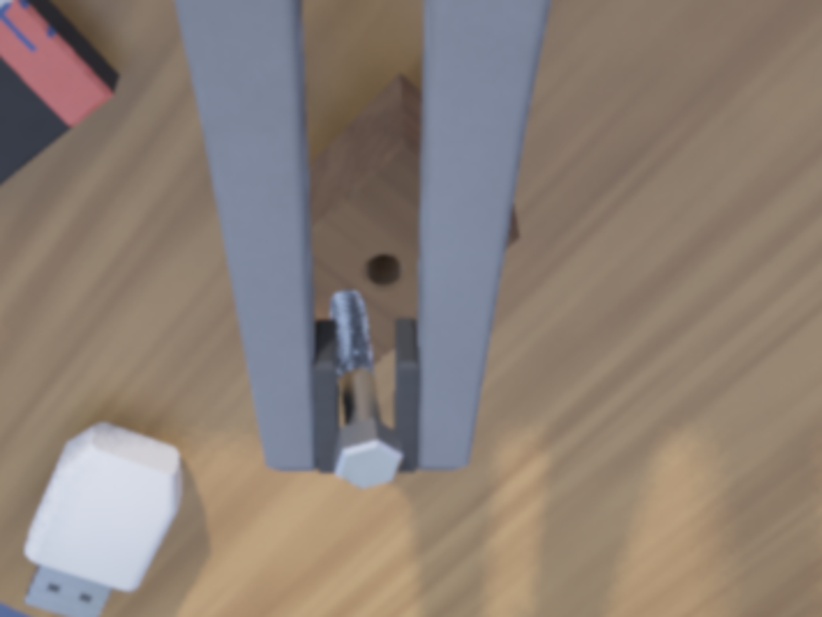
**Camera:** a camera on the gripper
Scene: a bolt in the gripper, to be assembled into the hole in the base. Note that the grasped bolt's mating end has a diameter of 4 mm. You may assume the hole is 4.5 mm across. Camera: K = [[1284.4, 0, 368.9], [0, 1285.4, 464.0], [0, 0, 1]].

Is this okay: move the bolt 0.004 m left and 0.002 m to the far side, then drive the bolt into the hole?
No. That move goes the wrong way. Swing the bolt's tail end 5° left and 7° to the near side, pivoting on its tip. Move the bolt 0.004 m right and 0.002 m to the far side. Then push it straight in.
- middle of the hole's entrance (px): x=383, y=272
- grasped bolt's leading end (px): x=346, y=302
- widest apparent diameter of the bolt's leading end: 35 px
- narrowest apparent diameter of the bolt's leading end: 27 px
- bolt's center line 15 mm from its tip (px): x=359, y=394
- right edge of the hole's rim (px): x=402, y=272
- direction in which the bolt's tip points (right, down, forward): [-0.10, -0.74, 0.67]
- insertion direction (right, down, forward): [-0.01, -0.65, 0.76]
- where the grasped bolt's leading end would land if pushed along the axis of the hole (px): x=347, y=256
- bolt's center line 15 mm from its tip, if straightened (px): x=345, y=381
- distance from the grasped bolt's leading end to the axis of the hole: 0.005 m
